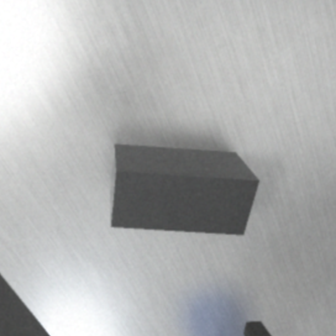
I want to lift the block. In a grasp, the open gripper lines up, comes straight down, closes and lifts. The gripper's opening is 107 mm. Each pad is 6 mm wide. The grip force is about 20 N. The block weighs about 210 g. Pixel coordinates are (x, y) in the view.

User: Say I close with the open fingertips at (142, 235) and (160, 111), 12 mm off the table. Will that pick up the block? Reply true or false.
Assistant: true
